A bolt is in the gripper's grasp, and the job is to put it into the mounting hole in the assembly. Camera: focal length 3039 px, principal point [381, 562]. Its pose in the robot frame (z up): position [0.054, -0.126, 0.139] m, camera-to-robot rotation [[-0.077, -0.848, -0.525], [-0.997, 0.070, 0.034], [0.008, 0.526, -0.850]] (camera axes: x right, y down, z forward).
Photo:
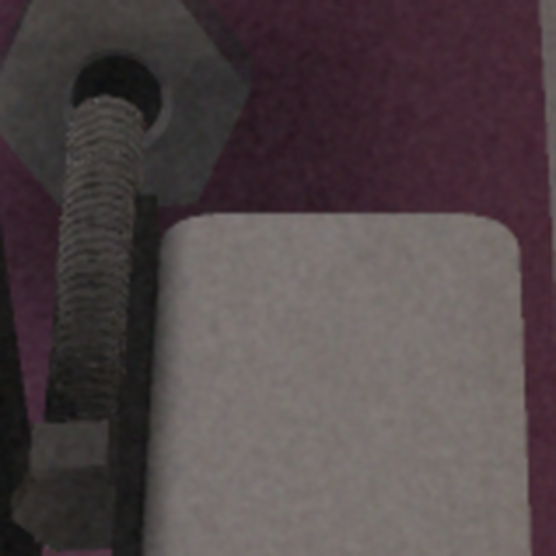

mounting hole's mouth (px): [116, 102]
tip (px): [107, 121]
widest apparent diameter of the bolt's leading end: 77 px
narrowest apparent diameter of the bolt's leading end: 54 px
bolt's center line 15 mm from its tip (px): [85, 415]
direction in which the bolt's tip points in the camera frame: [0.00, -0.80, 0.61]
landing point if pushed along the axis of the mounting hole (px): [111, 100]
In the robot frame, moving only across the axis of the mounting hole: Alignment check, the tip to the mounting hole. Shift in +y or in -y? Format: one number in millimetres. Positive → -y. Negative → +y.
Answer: 0.2
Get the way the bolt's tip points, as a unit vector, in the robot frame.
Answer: [0.36, -0.03, -0.93]
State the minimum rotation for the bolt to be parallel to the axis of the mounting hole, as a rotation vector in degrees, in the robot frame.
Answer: [2, 21, 0]
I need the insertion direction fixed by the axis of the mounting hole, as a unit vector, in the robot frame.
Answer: [0.00, 0.00, -1.00]
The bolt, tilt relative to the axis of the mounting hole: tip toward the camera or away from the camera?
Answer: toward
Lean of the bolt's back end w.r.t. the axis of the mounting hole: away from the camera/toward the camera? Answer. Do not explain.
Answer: away
